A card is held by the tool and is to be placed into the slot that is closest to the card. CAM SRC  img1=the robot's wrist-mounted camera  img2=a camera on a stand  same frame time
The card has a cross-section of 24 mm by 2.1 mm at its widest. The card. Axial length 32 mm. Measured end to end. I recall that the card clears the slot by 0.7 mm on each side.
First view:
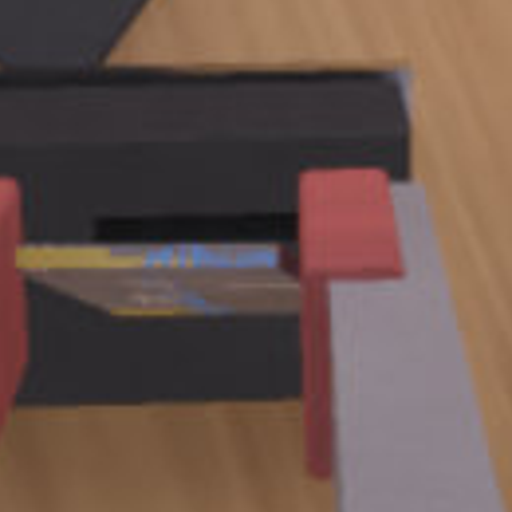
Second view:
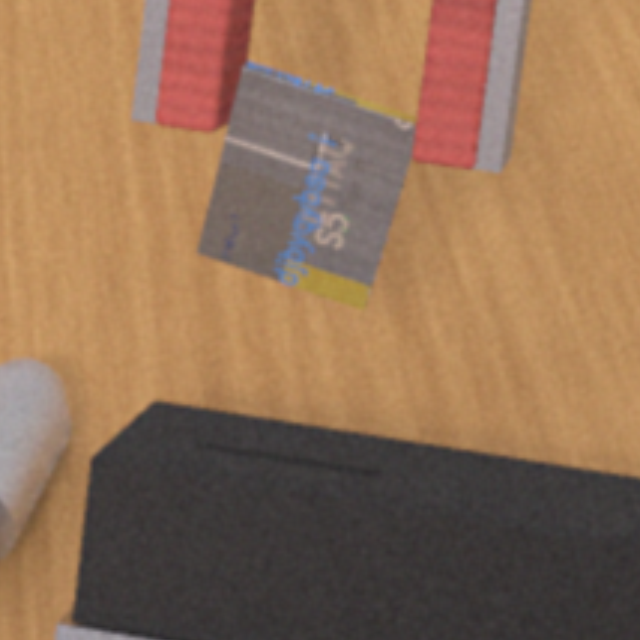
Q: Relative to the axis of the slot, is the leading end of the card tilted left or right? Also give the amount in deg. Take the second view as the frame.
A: 7 degrees left
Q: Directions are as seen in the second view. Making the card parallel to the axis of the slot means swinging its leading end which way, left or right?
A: Right
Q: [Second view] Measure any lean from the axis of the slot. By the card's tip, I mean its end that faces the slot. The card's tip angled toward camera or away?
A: away
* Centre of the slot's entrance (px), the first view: (203, 229)
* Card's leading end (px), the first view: (229, 304)
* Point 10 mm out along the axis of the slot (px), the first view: (199, 257)
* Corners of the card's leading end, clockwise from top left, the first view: (118, 294), (343, 293), (342, 313), (117, 314)
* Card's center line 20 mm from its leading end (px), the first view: (179, 276)
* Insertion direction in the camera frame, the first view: [-0.04, -0.21, 0.98]
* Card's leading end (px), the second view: (281, 278)
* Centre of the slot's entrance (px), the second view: (286, 459)
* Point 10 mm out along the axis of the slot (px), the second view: (295, 388)
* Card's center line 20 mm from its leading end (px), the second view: (313, 165)
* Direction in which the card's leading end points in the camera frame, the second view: [-0.22, 0.79, 0.58]
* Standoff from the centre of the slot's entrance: 25 mm
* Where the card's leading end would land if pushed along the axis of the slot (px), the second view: (259, 454)
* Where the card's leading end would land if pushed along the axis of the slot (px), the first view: (236, 228)
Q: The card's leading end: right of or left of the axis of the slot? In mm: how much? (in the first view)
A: 4 mm right
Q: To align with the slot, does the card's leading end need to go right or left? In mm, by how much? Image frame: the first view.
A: 4 mm left
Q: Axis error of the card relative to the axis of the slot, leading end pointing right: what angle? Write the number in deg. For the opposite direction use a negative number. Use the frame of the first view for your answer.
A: 15
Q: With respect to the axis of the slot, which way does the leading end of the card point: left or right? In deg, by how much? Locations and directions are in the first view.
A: 15 degrees right
